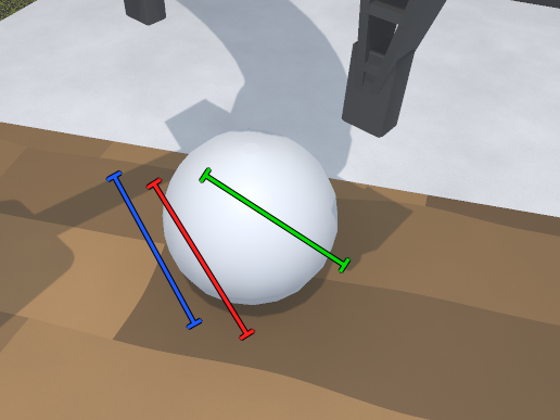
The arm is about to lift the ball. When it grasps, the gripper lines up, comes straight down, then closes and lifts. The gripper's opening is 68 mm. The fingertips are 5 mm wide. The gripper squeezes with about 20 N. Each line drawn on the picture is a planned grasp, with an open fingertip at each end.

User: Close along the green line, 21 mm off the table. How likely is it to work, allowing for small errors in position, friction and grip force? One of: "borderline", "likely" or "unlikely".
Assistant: likely
